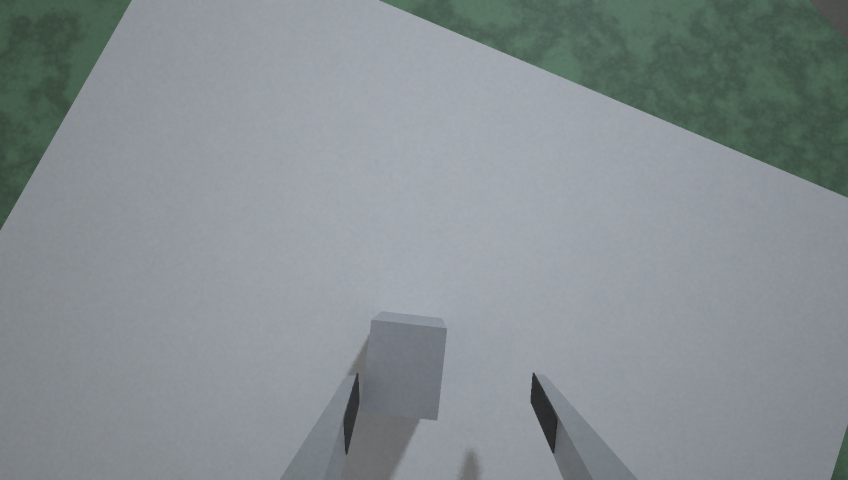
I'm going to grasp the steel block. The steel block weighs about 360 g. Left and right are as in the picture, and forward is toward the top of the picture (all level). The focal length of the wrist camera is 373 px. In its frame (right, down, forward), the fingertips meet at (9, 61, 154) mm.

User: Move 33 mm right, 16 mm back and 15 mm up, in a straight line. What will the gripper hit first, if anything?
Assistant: The steel block

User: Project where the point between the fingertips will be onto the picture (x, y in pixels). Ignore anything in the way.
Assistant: (538, 442)

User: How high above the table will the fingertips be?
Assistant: 53 mm
